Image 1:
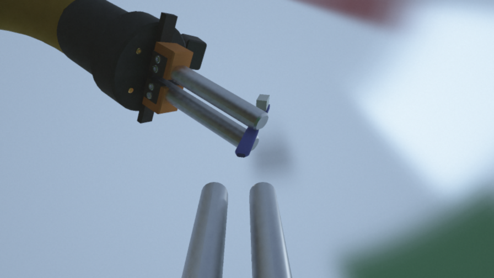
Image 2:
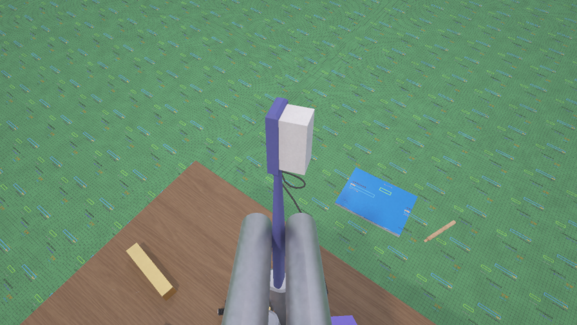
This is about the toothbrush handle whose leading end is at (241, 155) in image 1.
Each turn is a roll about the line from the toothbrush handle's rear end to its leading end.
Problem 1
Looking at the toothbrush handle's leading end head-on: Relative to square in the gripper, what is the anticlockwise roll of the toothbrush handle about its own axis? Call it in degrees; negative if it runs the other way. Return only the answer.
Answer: 17
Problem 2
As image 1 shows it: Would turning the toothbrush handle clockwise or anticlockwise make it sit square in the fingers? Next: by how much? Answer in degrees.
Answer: clockwise, 17°
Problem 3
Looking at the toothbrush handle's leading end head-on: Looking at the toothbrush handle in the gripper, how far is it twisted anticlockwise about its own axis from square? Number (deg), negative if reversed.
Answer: 17
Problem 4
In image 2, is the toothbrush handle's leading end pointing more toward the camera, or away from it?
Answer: away
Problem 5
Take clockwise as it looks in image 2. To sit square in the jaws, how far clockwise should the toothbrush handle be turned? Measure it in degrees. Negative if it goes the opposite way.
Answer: -17
